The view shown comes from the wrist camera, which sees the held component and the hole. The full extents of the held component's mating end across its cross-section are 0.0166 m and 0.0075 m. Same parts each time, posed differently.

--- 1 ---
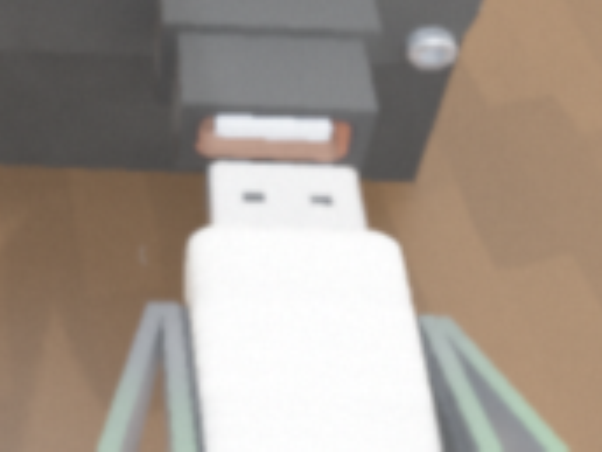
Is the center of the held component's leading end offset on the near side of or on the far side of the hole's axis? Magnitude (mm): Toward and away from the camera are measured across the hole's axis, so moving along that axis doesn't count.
0 mm

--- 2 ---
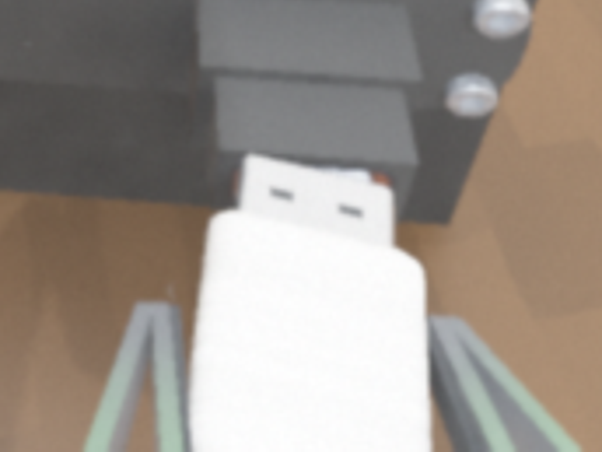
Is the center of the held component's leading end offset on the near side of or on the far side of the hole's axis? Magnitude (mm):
Near side, 3 mm

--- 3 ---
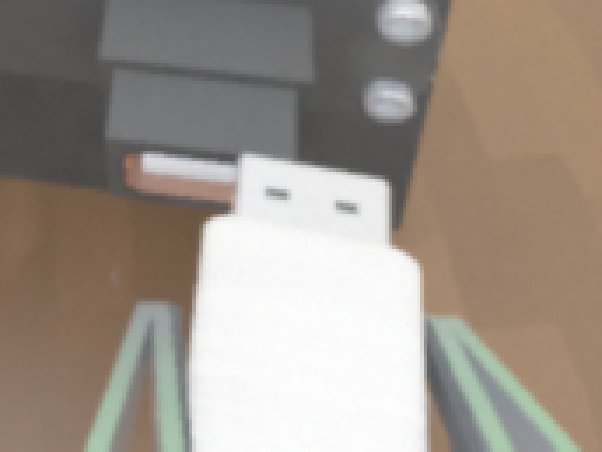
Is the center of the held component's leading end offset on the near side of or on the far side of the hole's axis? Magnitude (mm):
Near side, 6 mm

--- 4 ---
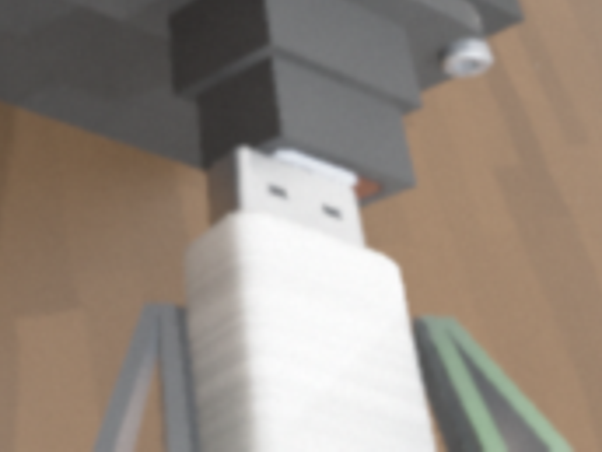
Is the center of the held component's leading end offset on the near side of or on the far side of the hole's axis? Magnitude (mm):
Near side, 4 mm

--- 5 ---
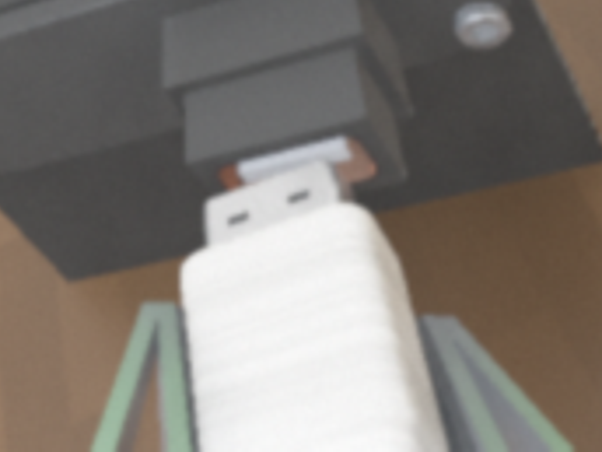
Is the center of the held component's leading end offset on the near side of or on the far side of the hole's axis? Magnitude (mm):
0 mm

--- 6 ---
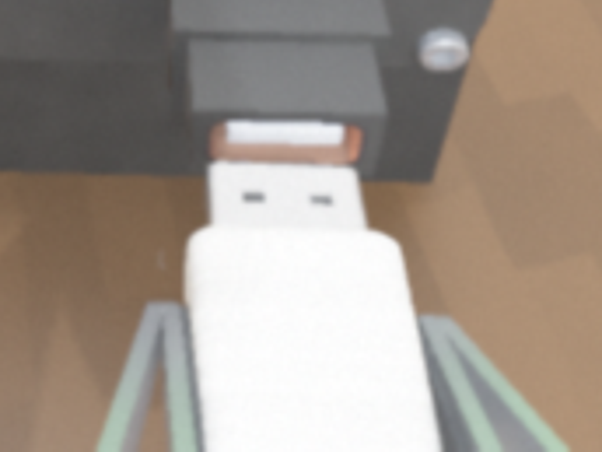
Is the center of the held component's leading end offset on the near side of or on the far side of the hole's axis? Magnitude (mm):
Near side, 2 mm

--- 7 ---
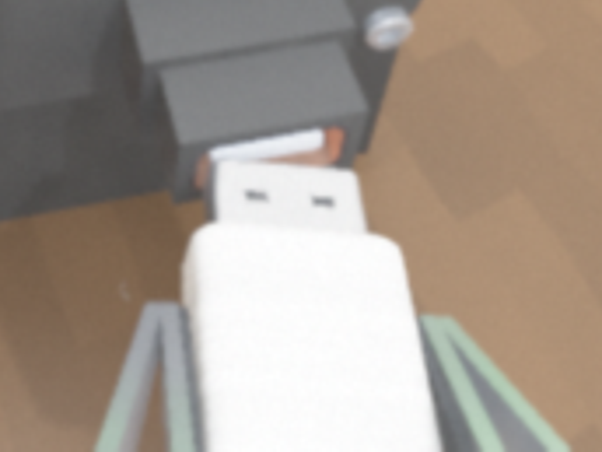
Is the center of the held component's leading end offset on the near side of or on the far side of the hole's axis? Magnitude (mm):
0 mm

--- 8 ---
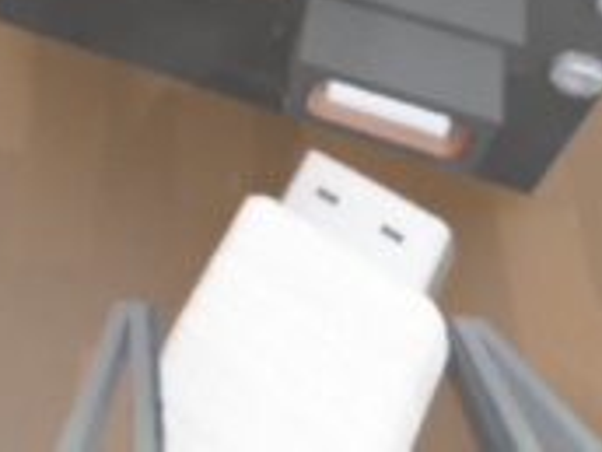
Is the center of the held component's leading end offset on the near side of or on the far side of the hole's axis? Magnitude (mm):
0 mm
